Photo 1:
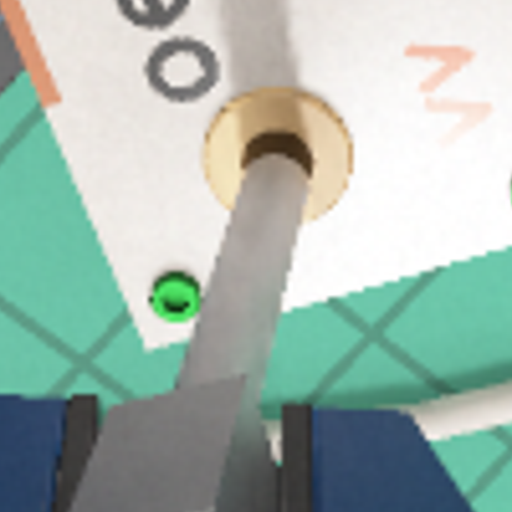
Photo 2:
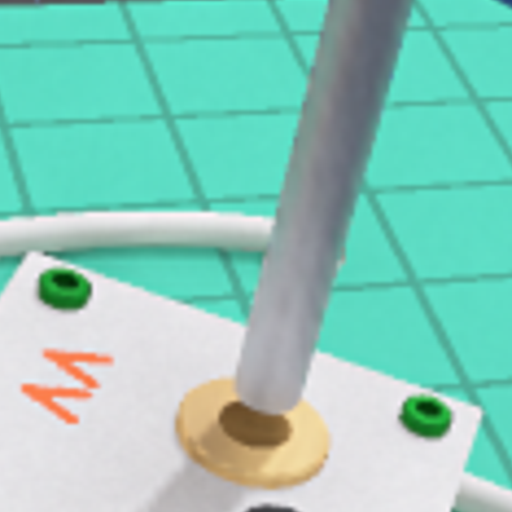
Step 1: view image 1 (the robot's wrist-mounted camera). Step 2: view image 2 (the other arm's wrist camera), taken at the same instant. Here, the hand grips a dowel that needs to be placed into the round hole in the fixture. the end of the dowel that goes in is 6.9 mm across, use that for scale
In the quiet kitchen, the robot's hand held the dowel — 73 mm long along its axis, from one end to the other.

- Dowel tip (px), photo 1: [275, 186]
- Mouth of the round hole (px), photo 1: [277, 162]
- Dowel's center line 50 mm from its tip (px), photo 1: [206, 431]
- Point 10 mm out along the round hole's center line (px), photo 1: [272, 208]
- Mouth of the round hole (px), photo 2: [255, 424]
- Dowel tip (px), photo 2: [267, 388]
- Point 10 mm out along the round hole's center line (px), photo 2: [275, 344]
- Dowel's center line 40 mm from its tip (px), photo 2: [358, 48]
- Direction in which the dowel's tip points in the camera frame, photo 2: [-0.26, 0.60, 0.76]
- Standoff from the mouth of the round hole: 4 mm
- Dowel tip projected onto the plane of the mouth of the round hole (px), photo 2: [259, 421]
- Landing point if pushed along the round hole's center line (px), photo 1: [277, 168]
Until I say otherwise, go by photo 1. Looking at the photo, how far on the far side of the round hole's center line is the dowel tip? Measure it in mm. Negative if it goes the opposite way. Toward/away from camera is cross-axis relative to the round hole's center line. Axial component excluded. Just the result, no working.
1
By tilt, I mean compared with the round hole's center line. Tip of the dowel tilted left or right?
Right
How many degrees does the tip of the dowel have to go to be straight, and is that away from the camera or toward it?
5°, toward the camera
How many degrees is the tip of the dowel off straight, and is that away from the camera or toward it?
5°, away from the camera
